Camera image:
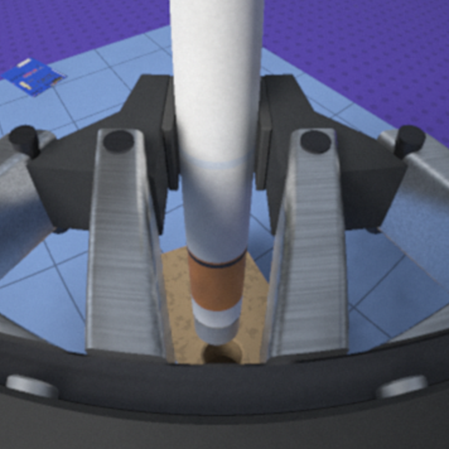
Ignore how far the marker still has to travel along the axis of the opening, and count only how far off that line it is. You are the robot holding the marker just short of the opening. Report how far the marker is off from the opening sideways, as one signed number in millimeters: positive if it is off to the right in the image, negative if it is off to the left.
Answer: -2.3 mm
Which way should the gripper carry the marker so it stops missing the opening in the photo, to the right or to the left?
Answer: It should carry it to the right.
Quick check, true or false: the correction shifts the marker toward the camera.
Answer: False
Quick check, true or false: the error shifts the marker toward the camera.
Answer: True
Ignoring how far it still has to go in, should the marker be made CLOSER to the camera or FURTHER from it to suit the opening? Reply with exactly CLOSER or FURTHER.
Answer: FURTHER
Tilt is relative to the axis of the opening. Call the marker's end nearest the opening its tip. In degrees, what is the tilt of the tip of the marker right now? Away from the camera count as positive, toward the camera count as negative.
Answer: -4°
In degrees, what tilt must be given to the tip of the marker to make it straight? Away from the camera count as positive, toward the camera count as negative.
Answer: +4°
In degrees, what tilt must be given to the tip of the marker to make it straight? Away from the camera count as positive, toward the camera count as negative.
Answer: +4°
